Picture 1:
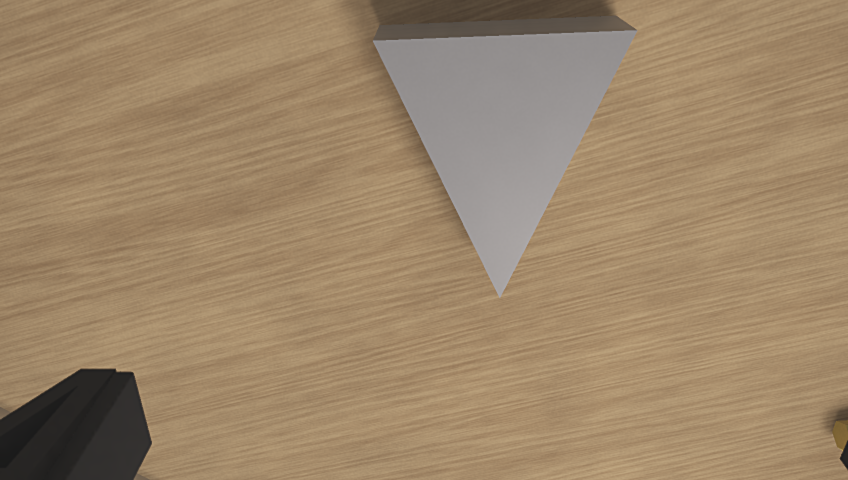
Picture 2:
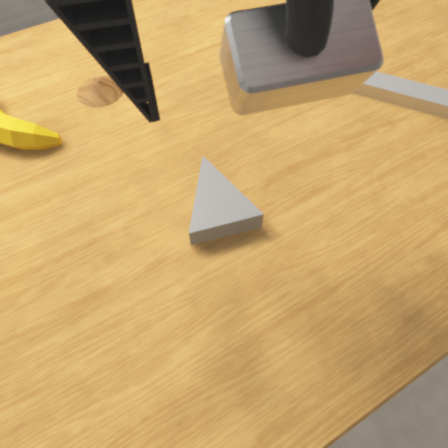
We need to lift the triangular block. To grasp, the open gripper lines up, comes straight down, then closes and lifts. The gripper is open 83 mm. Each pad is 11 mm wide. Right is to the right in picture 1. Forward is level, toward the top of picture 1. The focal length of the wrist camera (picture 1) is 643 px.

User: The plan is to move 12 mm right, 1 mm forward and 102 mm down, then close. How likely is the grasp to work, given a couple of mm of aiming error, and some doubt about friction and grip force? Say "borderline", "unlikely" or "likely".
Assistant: likely
